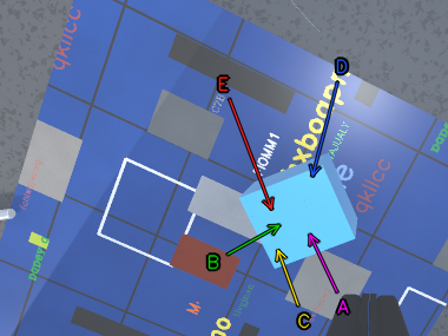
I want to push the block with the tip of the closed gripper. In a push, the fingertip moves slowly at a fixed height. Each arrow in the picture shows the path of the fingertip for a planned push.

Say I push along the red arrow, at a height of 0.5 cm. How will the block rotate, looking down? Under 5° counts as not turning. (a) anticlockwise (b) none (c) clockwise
a

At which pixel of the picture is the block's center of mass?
(302, 208)

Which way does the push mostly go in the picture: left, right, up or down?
down

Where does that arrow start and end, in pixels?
From (229, 99) to (271, 208)
